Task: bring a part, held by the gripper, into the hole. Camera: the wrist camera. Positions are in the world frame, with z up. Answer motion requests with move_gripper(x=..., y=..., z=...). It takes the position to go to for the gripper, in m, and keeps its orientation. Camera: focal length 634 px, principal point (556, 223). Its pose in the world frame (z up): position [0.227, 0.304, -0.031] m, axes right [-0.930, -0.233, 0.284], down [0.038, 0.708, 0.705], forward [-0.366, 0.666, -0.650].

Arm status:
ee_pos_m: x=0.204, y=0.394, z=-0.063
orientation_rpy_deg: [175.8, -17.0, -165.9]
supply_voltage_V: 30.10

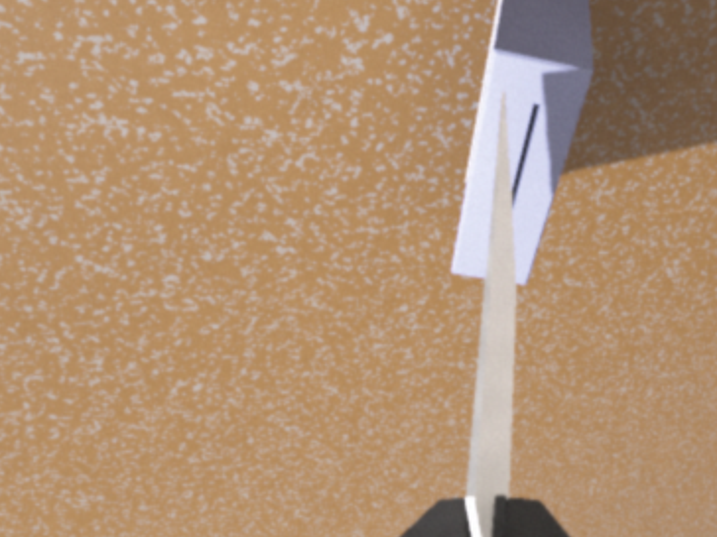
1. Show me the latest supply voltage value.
30.10 V

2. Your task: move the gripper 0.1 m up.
move_gripper(x=0.204, y=0.394, z=0.037)

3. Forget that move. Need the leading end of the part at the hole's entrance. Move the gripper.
move_gripper(x=0.200, y=0.401, z=-0.070)
